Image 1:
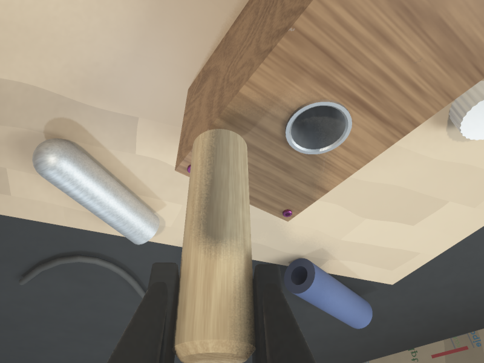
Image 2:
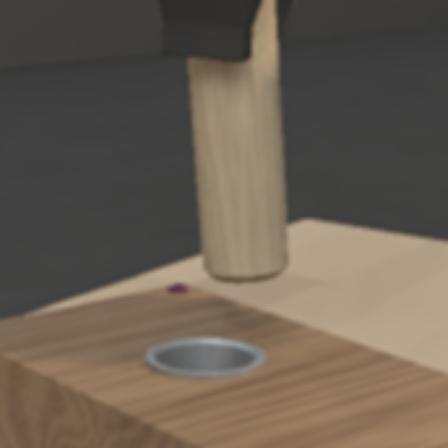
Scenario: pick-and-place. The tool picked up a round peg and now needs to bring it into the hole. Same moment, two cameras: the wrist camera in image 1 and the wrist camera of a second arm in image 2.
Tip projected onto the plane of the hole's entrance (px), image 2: (246, 306)
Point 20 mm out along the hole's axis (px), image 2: (205, 258)
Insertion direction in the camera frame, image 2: [0.01, 0.95, 0.32]
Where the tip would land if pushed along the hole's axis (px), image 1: (220, 132)
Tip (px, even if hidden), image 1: (220, 145)
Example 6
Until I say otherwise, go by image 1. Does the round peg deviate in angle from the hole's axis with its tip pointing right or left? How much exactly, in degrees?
Right, 1°
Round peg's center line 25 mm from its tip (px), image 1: (218, 203)
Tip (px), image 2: (246, 275)
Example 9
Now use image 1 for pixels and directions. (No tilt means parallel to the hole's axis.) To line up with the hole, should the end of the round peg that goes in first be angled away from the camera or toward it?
away
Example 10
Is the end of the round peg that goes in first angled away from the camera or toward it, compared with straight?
toward
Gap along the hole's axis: 7 mm
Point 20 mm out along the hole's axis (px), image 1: (329, 168)
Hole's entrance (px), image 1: (318, 130)
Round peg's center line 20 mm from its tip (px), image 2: (241, 184)
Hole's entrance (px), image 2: (205, 355)
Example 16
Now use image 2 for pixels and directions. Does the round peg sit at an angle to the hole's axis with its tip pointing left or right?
Right
